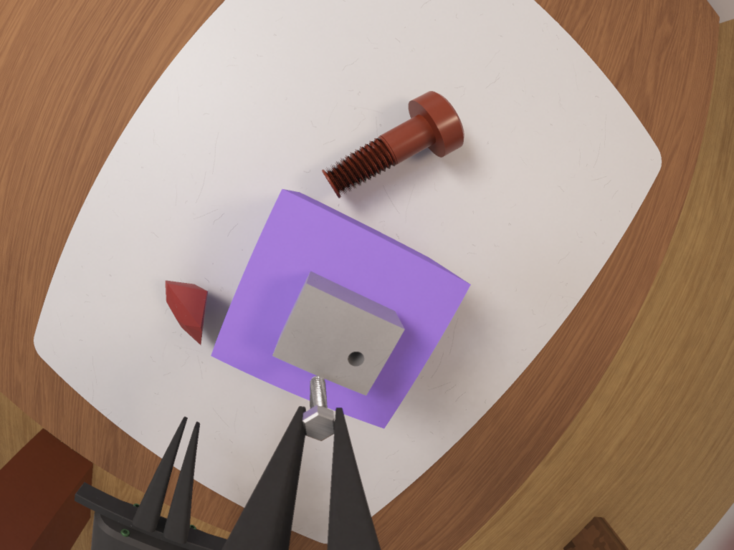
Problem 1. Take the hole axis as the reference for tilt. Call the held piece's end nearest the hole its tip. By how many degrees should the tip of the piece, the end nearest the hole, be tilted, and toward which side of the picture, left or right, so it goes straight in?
3° to the right

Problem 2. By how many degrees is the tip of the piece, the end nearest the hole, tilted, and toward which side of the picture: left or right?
3° to the left

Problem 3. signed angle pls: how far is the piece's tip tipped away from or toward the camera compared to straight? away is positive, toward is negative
+3°

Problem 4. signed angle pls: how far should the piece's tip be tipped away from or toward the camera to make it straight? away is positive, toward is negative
-3°

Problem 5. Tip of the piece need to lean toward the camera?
Yes

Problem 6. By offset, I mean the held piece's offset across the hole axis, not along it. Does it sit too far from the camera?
Yes.

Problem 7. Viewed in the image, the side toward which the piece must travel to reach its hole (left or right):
Right

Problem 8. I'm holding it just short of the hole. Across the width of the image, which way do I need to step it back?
To the right.
